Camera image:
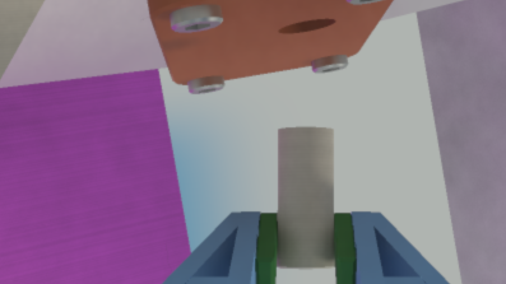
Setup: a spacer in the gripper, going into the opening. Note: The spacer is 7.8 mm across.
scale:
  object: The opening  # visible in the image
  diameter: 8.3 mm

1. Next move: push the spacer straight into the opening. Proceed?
No. Tilt the spacer's back end 10° to the right, pivoting on its tip. Move the spacer 2.7 mm to the right and 2.0 mm further from the camera. Then guide it straight in.
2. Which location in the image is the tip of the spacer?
(305, 129)
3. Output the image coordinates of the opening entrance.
(307, 26)
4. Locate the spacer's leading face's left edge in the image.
(277, 129)
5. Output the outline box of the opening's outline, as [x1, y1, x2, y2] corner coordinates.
[278, 18, 335, 33]
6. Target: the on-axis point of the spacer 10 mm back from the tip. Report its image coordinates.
(305, 201)
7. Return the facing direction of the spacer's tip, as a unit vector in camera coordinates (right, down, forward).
[0.00, -1.00, 0.07]
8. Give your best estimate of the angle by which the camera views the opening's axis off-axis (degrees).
80
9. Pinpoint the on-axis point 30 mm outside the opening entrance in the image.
(345, 236)
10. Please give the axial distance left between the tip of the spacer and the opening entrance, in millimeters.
14.5
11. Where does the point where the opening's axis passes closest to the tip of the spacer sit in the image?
(325, 127)
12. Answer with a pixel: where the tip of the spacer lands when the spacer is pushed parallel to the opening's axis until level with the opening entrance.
(287, 27)
